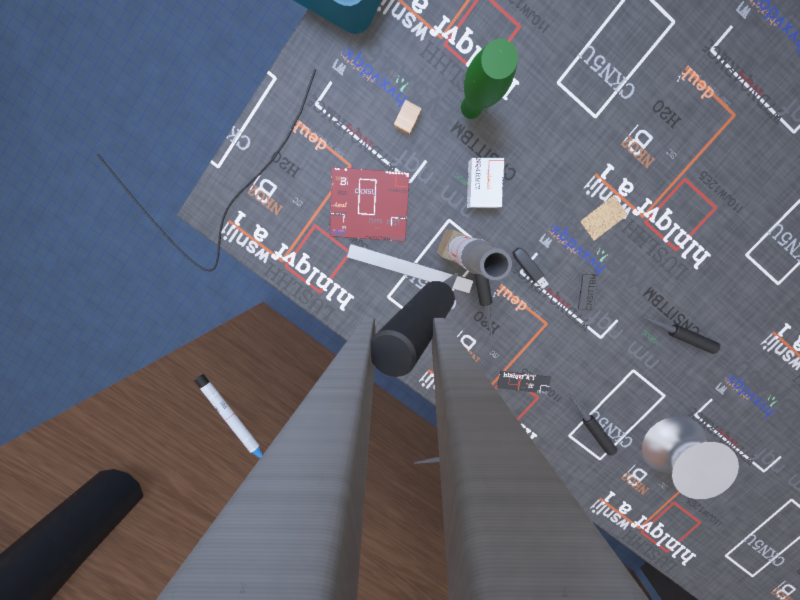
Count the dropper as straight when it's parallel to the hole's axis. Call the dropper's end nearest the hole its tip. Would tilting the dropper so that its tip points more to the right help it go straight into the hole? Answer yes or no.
no
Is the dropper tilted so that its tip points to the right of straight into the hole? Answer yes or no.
yes
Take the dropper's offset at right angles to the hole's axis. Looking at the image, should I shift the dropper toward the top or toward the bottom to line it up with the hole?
Shift it toward the top of the image.
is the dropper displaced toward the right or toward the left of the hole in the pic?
toward the left
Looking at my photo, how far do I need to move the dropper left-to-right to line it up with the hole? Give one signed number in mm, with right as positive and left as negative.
+27.1 mm
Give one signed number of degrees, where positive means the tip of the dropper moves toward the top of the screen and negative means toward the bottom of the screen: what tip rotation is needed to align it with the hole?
-7
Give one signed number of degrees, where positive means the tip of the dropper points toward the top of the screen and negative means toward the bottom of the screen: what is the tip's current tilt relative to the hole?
7
